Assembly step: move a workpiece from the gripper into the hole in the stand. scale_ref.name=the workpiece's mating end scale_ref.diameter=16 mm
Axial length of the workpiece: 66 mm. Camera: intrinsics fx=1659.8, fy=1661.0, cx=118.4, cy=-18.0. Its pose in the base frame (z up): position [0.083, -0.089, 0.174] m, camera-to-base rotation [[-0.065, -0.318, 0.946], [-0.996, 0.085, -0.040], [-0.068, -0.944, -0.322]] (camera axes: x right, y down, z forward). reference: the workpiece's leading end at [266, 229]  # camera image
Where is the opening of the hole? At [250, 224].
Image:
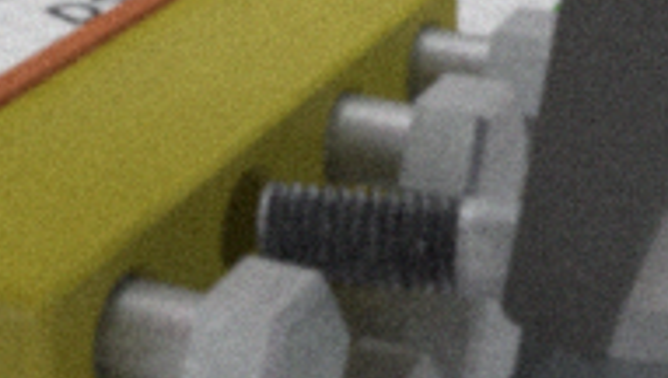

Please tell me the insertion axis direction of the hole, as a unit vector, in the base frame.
[0.59, 0.81, 0.00]

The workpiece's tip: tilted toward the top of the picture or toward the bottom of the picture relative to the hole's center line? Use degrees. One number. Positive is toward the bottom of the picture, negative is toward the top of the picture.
7

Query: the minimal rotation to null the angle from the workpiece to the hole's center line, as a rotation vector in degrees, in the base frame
[0, 0, -15]

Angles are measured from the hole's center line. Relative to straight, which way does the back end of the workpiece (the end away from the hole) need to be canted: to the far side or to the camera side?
Camera side

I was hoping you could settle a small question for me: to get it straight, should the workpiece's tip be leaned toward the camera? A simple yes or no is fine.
No

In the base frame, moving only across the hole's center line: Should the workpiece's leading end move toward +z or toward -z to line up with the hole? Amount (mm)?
0 mm

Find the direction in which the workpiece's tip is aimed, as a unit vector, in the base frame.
[0.36, 0.93, 0.01]
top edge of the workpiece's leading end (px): [270, 184]
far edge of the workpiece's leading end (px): [275, 232]
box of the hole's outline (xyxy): [225, 173, 273, 275]
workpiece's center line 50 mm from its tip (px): [588, 257]
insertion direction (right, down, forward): [-0.84, -0.12, 0.53]
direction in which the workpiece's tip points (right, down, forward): [-0.95, -0.04, 0.30]
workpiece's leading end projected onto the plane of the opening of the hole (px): [250, 225]
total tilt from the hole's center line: 15 degrees
